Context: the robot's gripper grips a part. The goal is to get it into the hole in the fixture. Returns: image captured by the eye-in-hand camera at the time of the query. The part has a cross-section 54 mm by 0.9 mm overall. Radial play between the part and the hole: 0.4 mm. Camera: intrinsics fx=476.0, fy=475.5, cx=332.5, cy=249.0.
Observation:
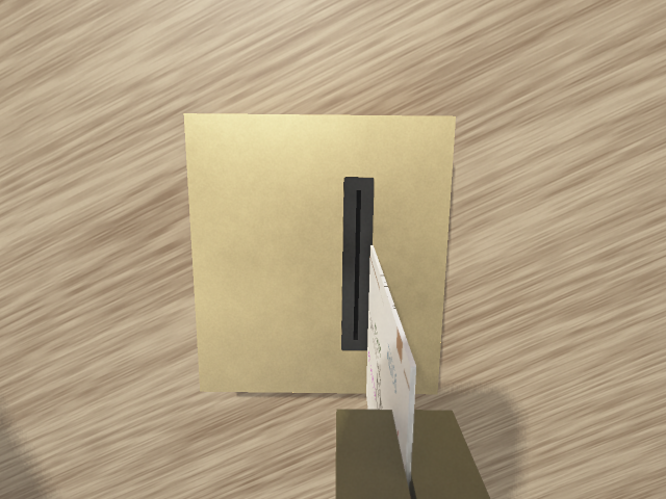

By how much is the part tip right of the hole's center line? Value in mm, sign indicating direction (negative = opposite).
0.9

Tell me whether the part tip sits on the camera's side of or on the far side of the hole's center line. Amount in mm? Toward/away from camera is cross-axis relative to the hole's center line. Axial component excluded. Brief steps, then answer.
Tip at (369, 322), hole at (357, 267)
Gap along the axis ≈ 9.5 mm
Pushed straight in, it lands at (367, 312)
Its miss has a component of 45.8 px away from the camera
Scale that way ≈ 2.67 px/mm
Offset = 45.8 / 2.67 = 17.2 mm
Final answer: Far side, 17.2 mm

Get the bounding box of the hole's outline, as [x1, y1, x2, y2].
[353, 192, 361, 338]

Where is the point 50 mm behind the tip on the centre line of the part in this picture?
(384, 400)

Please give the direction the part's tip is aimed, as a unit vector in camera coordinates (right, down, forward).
[0.01, -0.23, 0.97]

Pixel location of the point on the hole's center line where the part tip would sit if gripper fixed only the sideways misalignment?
(358, 275)

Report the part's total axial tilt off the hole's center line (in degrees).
0 deg
